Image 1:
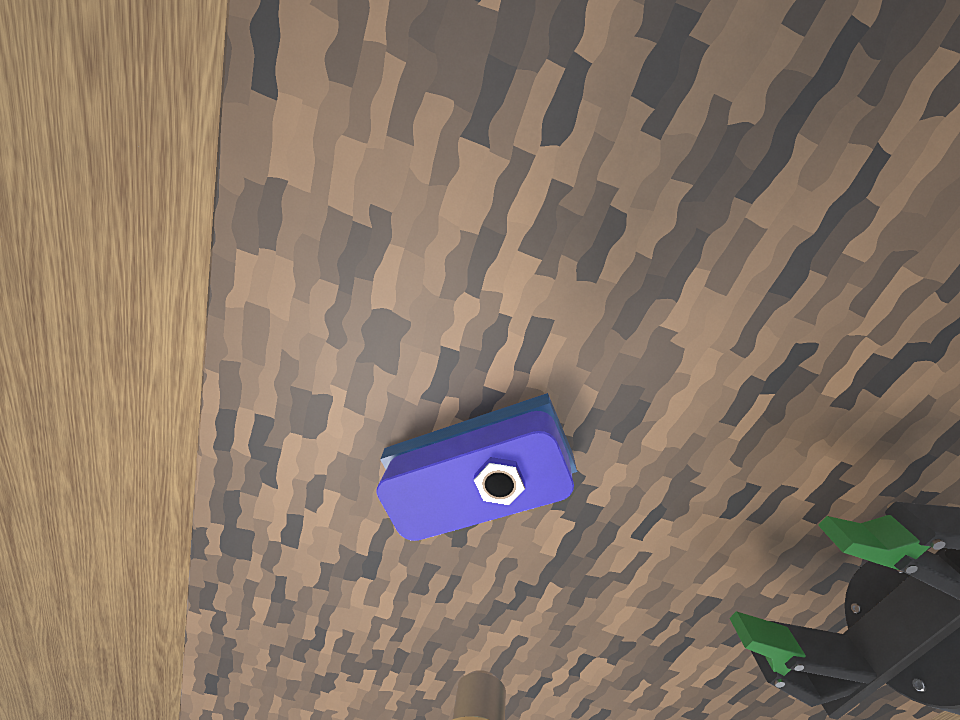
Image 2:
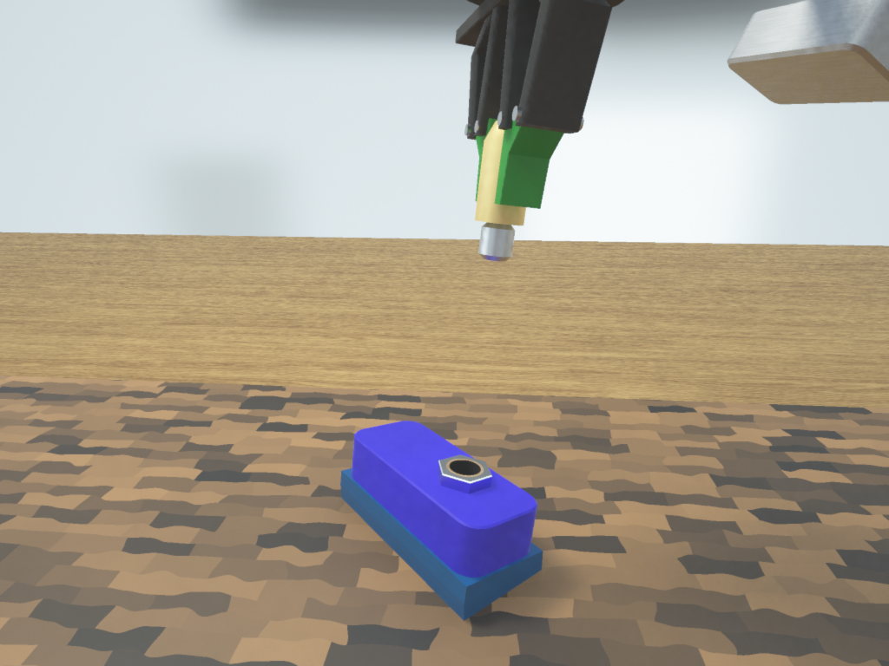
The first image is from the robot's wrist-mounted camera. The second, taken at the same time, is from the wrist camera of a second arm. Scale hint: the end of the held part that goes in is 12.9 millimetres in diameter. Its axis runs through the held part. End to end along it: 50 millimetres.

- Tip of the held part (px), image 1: [482, 682]
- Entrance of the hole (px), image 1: [499, 484]
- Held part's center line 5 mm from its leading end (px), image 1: [480, 702]
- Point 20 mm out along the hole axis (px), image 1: [496, 513]
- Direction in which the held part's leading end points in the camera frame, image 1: [0.10, -0.33, 0.94]
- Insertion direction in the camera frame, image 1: [0.09, -0.33, 0.94]
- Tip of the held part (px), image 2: [494, 259]
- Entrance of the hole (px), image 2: [465, 467]
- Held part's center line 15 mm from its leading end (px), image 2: [499, 220]
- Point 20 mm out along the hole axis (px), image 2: [470, 424]
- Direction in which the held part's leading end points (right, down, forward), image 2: [-0.11, 0.97, 0.24]
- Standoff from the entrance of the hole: 88.8 mm
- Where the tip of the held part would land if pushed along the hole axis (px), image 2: [466, 467]
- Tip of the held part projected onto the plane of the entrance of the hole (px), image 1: [499, 483]
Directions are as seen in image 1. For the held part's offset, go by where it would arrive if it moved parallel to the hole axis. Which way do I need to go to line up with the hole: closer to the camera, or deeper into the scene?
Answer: Deeper into the scene.
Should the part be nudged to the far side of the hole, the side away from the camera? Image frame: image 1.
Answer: Yes
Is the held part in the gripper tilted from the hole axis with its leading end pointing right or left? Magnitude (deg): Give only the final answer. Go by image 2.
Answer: 0°
